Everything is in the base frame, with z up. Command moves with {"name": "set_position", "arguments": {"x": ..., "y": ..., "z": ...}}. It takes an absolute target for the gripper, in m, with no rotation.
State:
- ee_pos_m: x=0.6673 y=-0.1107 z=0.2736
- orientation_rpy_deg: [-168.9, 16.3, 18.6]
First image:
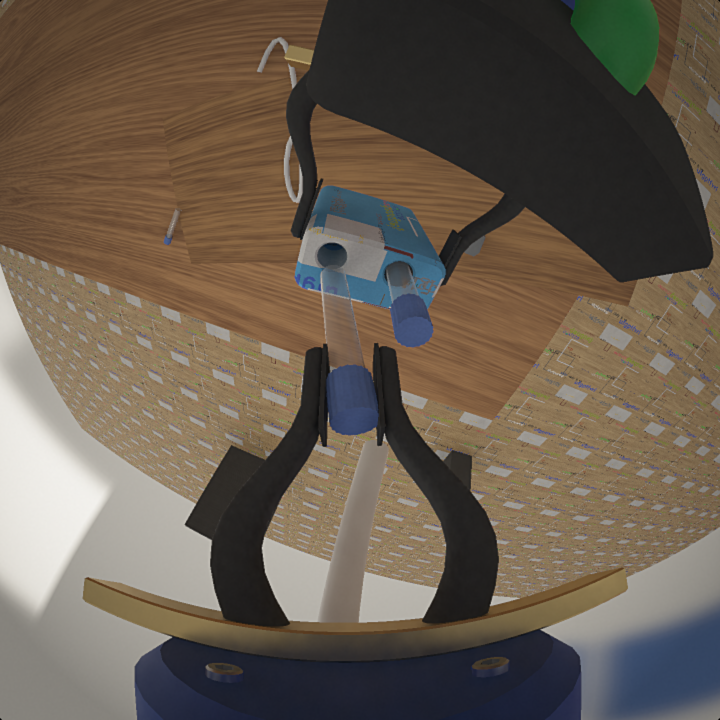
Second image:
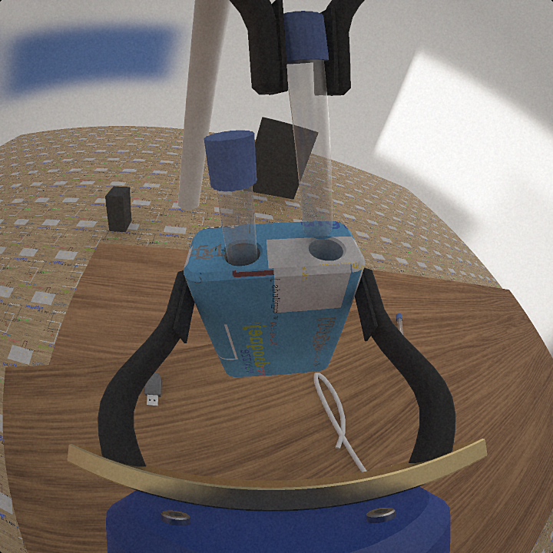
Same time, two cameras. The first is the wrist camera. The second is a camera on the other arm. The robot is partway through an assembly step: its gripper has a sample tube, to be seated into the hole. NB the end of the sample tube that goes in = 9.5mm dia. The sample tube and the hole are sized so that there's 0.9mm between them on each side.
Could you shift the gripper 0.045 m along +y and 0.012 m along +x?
{"name": "set_position", "arguments": {"x": 0.6793, "y": -0.0657, "z": 0.2736}}
